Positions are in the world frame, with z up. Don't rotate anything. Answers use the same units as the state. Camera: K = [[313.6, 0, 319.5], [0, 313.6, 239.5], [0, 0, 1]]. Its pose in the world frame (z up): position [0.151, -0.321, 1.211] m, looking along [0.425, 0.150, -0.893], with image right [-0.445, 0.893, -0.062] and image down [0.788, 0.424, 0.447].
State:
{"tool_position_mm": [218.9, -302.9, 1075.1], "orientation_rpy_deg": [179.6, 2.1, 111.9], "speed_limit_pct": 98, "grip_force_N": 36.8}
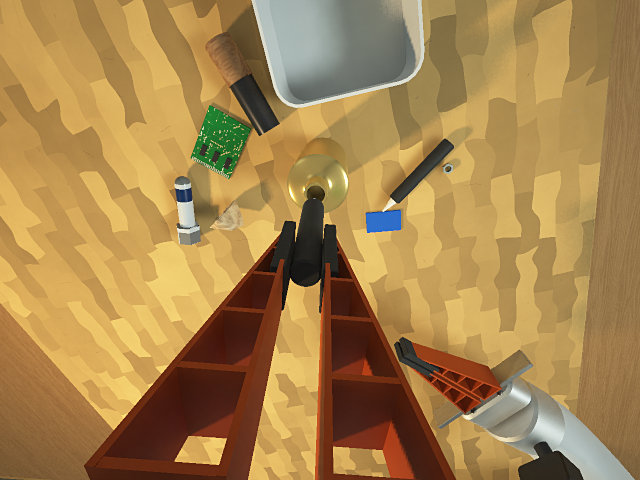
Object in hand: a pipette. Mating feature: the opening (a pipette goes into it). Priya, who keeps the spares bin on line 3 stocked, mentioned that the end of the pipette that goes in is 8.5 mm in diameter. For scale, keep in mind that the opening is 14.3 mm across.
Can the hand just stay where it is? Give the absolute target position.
[218.9, -302.9, 1075.1]
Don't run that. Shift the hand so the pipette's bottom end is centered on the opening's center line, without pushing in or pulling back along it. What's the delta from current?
[5.3, 1.3, 0.0]
